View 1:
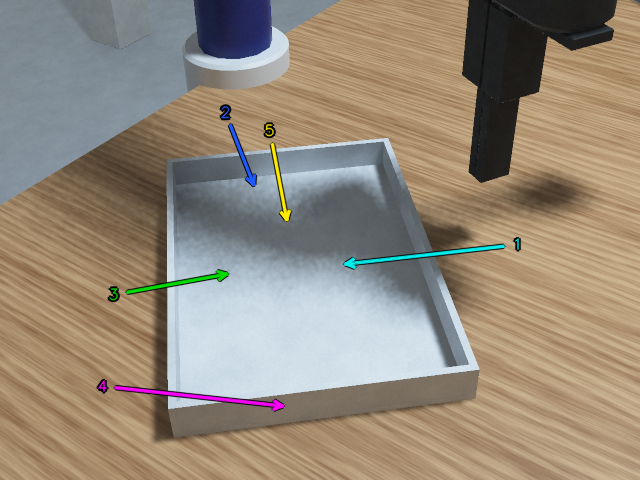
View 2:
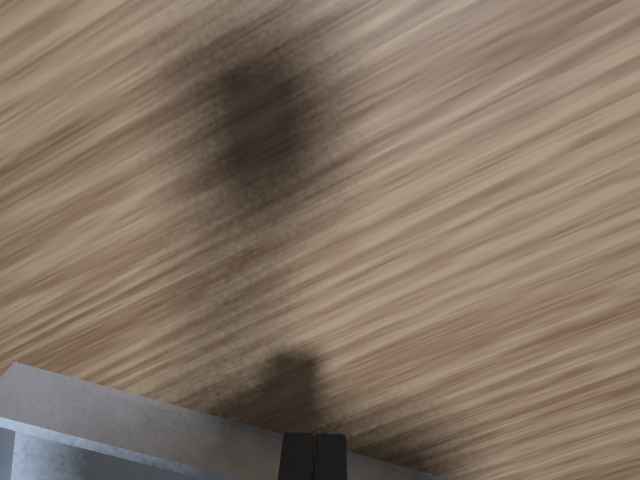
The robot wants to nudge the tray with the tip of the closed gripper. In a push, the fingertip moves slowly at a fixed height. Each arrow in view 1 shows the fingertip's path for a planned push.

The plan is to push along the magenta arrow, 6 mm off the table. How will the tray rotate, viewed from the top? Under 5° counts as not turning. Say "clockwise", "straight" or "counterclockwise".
counterclockwise
